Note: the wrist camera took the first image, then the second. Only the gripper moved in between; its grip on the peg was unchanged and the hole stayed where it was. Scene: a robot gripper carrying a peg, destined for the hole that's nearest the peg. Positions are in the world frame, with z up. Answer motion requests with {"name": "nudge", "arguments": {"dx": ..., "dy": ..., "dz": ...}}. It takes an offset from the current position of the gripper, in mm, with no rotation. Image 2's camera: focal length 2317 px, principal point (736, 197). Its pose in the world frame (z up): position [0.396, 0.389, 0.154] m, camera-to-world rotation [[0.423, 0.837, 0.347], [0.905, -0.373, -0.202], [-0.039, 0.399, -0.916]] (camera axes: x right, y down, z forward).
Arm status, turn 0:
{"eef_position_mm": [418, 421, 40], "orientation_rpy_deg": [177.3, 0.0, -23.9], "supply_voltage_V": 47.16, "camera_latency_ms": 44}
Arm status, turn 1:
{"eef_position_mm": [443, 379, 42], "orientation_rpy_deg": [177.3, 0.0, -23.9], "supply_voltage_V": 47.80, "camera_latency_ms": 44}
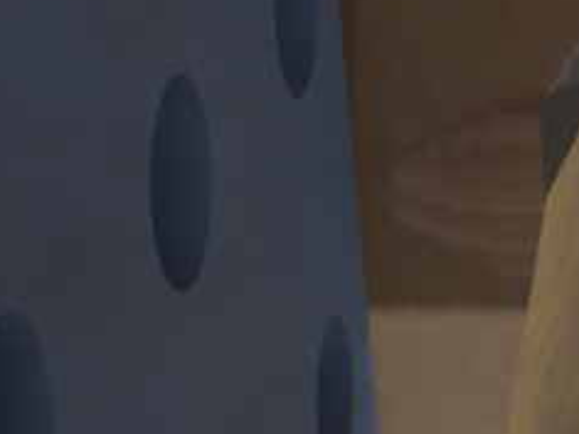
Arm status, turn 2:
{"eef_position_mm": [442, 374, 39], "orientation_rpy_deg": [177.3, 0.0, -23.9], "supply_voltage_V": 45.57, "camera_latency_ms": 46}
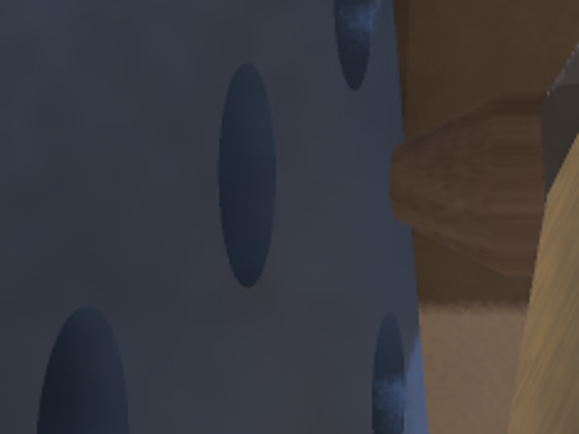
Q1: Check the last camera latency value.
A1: 46 ms

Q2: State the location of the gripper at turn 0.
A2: [418, 421, 40]

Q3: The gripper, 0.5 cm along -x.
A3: {"name": "nudge", "arguments": {"dx": -5, "dy": 0, "dz": 0}}
